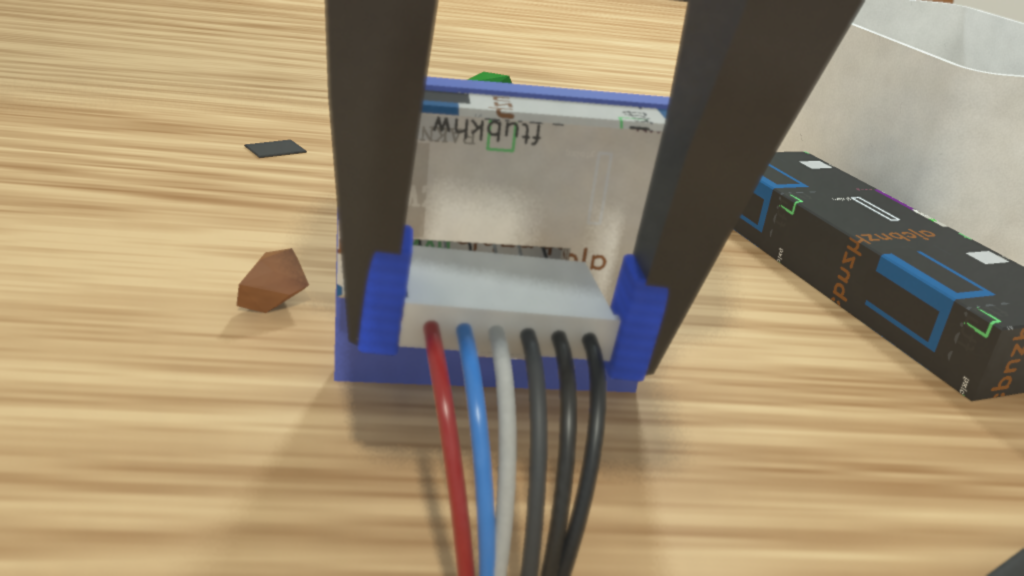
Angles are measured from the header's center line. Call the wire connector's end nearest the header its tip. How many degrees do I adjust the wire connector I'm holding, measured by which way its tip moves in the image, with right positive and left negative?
4°
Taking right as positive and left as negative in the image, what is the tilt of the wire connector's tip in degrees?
-4°
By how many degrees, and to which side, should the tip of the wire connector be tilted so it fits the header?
4° to the right
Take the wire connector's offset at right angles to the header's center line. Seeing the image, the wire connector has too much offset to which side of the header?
The right
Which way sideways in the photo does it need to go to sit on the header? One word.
left
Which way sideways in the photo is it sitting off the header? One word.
right
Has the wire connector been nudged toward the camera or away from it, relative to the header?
Toward it
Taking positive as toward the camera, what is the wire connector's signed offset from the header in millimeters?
+6.8 mm
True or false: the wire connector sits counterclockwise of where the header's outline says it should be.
False.
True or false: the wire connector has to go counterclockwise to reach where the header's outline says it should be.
True.
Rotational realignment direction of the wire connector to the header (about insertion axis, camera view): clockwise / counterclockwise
counterclockwise
